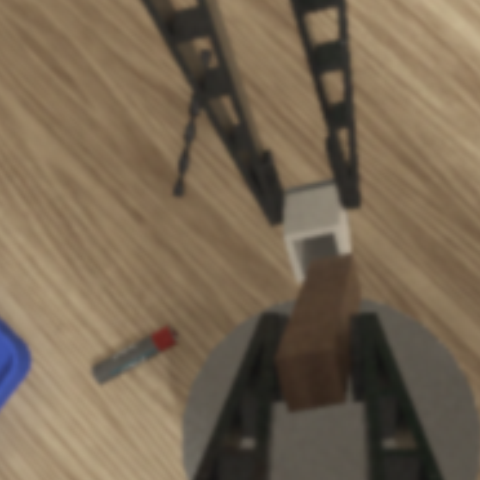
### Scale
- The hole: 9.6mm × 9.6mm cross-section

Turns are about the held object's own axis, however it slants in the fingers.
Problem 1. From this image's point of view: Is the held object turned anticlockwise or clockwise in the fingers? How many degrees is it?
13° anticlockwise

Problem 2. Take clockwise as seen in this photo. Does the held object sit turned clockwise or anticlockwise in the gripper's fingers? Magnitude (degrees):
13° anticlockwise

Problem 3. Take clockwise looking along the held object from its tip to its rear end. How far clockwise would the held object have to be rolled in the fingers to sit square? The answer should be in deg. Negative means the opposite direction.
-13
